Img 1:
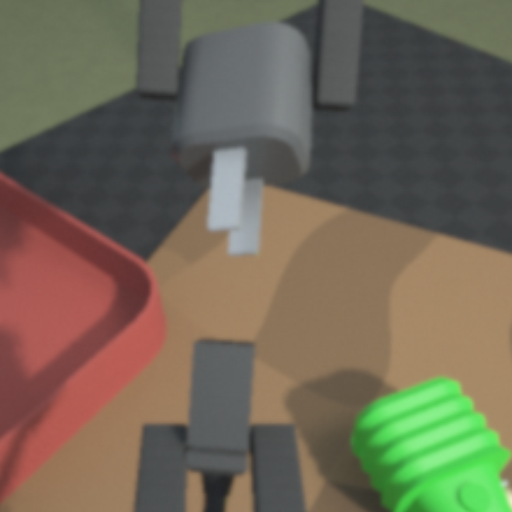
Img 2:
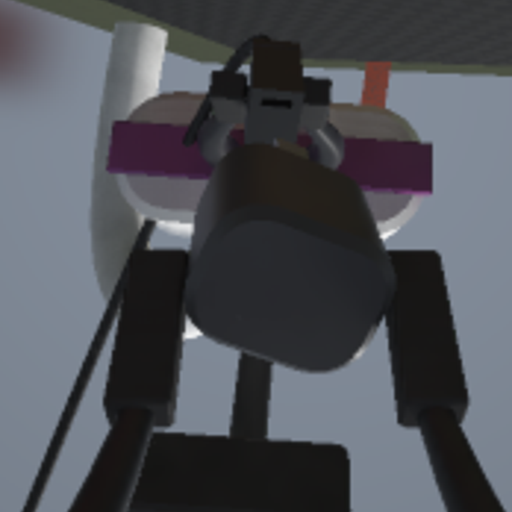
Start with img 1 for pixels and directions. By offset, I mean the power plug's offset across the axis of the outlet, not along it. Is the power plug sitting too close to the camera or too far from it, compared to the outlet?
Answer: Too far

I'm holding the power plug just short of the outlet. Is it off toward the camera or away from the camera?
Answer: It's off away from the camera.

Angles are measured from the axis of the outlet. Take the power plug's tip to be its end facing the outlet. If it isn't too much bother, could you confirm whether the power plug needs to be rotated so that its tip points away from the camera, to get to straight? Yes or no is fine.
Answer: Yes

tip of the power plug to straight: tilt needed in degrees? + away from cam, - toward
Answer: +16°

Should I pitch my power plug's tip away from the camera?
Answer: Yes.
